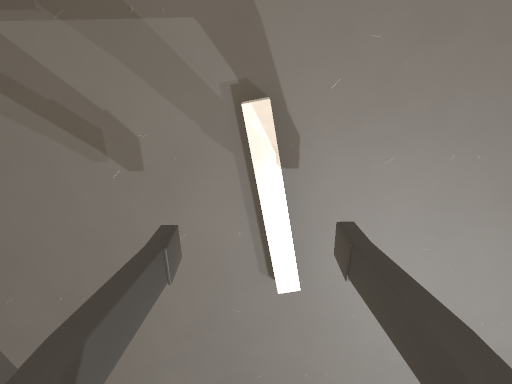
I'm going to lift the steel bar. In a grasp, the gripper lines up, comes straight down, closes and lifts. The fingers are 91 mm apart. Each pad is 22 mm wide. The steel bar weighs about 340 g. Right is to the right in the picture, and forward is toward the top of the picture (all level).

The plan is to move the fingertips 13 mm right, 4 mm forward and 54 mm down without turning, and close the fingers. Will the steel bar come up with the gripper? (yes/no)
yes

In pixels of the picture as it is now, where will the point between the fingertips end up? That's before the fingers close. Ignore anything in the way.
(274, 198)

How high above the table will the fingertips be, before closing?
5 mm
